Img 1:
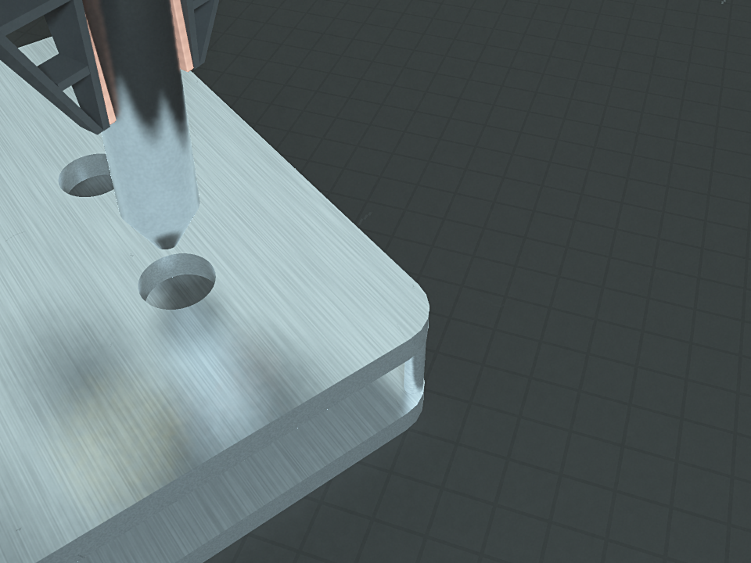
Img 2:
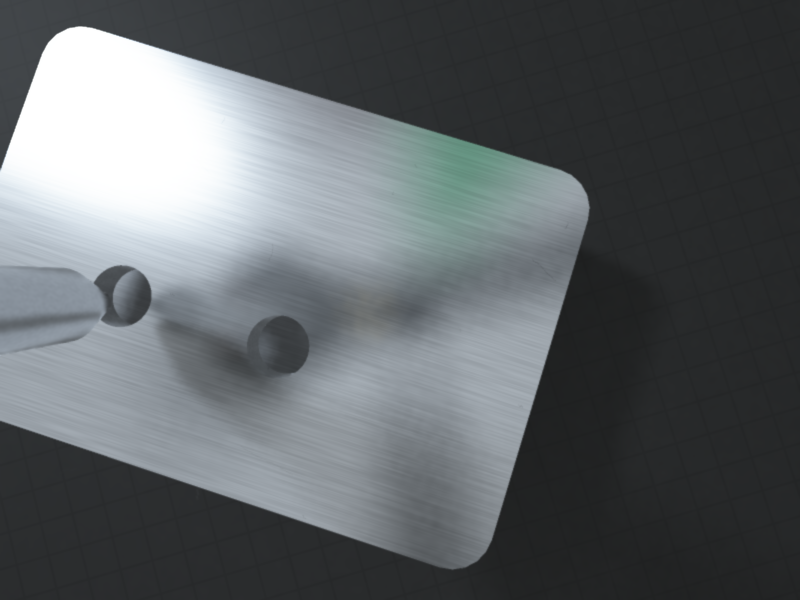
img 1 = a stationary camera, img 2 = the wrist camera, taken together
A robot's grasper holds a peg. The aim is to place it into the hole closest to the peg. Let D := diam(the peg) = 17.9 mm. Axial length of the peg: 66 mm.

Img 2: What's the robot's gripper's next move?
Swing the peg's tail end 6 deg toward the top of the picture and 2 deg to the far side, pivoting on its tip. Move the peg 2 mm toward the top of the picture and 3 mm to the far side. Then push it straight in.
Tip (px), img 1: x=166, y=242
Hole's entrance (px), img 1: x=177, y=280
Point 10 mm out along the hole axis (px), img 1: x=169, y=251
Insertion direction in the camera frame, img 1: [0.01, 0.67, 0.74]
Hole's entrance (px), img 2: x=120, y=296
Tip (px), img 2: x=101, y=302
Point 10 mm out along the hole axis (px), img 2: x=88, y=294
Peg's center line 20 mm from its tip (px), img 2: x=17, y=308
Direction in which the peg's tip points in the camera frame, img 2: [-0.02, -0.06, 1.00]
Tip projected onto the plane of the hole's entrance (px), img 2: x=130, y=303
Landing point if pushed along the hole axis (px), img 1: x=174, y=270
